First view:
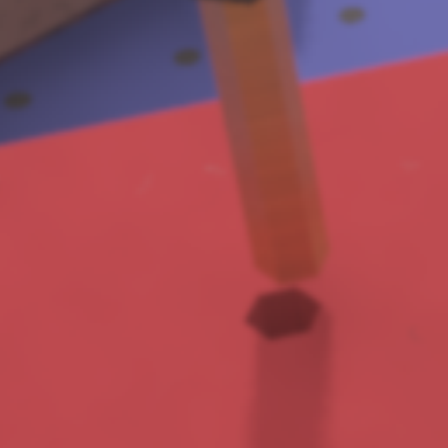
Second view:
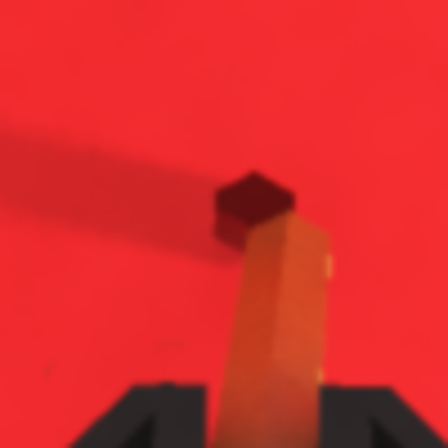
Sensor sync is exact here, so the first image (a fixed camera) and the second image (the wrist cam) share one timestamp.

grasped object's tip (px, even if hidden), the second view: [288, 253]
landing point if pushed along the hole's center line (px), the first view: [298, 288]
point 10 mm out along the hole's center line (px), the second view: [252, 254]
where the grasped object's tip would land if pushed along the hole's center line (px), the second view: [288, 239]
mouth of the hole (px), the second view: [253, 215]
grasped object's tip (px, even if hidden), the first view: [293, 262]
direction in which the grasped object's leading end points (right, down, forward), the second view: [0.03, -0.43, 0.90]
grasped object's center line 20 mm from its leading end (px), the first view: [262, 107]
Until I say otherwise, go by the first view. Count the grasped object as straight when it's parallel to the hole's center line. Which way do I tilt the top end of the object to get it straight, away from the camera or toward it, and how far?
Away from the camera, 2 degrees
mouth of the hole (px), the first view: [283, 313]
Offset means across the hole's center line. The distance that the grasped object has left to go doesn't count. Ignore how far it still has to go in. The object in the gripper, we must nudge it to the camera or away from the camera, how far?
To the camera, 3.0 mm.
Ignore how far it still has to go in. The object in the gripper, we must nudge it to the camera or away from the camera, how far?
To the camera, 3.0 mm.
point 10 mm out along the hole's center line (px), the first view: [267, 235]
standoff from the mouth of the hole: 3.5 mm
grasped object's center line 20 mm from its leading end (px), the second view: [278, 340]
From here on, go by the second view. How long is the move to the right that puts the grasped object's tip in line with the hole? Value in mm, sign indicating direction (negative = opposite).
-2.8
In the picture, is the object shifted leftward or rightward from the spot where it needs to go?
It's shifted rightward.
